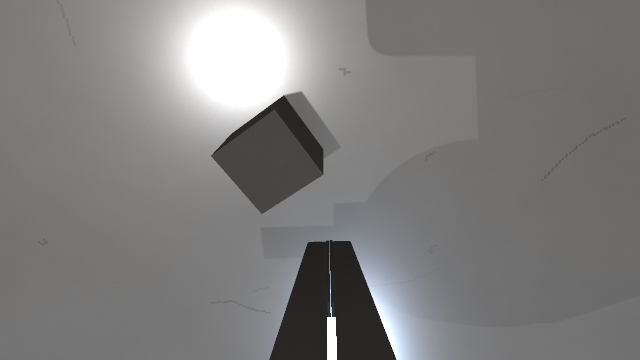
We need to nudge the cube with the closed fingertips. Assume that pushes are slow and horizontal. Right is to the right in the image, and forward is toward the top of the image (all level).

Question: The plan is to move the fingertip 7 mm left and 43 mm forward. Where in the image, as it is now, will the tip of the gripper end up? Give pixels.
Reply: (310, 136)

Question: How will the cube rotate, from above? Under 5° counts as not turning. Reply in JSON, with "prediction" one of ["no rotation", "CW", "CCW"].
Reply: {"prediction": "CCW"}
